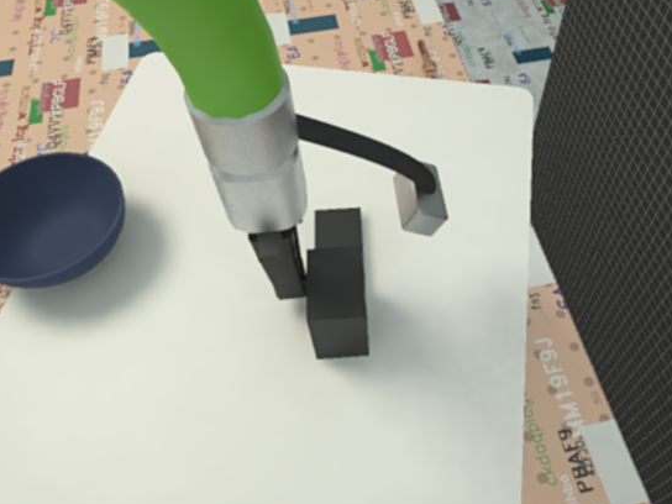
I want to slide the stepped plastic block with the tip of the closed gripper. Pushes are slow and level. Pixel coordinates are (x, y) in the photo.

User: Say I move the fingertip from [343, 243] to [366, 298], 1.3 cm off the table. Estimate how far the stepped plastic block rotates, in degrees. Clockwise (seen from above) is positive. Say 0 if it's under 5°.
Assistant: 14
